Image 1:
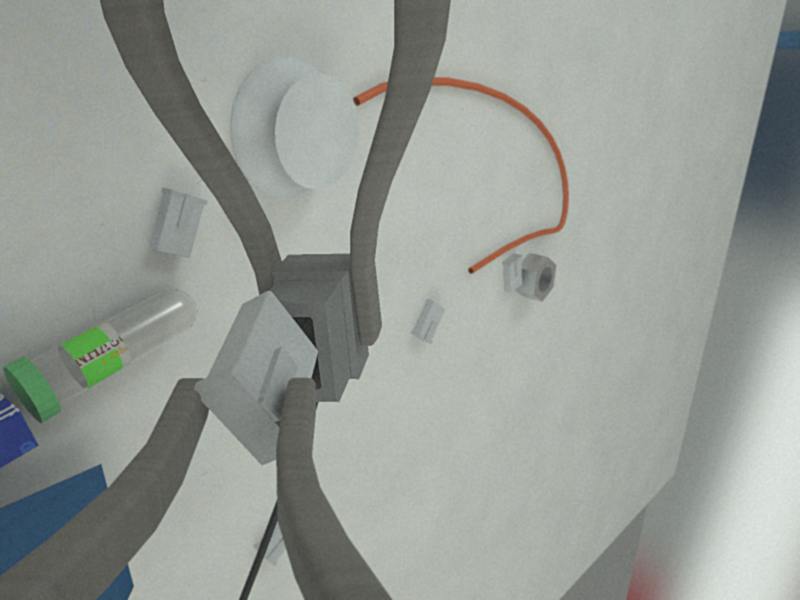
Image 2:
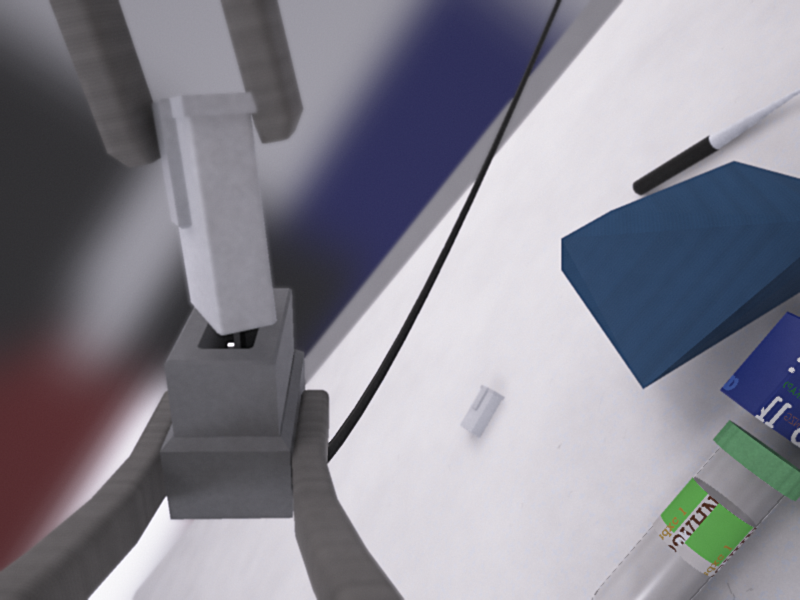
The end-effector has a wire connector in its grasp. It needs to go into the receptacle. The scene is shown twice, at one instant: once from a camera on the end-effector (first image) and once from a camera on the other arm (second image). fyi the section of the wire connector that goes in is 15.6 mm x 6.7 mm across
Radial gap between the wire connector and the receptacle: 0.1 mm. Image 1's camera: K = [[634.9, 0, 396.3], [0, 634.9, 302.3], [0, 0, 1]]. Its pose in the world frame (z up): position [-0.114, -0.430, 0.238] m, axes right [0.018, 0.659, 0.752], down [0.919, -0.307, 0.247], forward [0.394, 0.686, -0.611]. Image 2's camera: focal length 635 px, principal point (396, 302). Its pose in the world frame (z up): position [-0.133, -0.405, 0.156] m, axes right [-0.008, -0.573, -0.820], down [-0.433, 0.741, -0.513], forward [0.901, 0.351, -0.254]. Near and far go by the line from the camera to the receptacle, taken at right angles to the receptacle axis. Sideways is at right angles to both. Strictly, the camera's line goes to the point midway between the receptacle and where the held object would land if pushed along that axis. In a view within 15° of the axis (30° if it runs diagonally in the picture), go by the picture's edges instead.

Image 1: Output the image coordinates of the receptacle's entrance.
(300, 353)
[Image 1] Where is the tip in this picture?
(280, 328)
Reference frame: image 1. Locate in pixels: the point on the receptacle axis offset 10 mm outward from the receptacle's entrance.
(284, 379)
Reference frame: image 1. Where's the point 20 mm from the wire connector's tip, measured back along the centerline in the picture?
(255, 399)
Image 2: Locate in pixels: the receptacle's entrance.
(235, 319)
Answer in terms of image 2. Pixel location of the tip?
(231, 312)
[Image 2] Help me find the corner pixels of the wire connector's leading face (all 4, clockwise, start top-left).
(190, 303), (241, 293), (278, 323), (219, 336)
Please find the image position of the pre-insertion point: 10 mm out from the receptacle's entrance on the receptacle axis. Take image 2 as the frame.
(230, 250)
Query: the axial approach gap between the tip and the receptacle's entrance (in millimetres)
5.0 mm
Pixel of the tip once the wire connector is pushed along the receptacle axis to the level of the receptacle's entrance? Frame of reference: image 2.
(234, 348)
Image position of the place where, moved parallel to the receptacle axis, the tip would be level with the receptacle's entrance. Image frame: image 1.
(289, 317)
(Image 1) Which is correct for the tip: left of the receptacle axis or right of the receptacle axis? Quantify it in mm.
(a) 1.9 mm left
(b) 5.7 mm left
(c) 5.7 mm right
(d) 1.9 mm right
b
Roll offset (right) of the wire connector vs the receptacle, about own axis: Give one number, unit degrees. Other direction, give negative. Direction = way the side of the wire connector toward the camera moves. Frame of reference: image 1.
-25
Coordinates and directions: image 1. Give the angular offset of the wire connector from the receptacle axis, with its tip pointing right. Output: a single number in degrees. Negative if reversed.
-9
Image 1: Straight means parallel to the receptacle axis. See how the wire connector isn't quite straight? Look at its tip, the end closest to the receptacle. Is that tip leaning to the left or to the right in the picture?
Left
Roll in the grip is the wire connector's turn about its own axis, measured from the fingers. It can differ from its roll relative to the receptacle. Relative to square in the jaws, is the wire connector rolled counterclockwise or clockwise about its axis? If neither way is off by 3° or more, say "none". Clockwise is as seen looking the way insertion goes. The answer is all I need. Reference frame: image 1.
Counterclockwise
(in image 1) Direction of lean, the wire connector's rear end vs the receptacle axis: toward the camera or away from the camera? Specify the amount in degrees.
Away, 4°
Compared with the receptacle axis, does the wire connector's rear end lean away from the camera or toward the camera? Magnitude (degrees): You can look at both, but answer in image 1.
Away, 4°
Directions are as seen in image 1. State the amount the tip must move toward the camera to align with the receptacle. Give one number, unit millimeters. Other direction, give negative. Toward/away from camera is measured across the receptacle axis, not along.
-5.5
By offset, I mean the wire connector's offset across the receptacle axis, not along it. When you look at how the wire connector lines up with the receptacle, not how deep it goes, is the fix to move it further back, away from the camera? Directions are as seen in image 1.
Yes
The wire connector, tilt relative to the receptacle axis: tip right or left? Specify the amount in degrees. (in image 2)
Right, 3°
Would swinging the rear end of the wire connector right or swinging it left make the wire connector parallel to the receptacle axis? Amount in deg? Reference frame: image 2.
Right, 3°
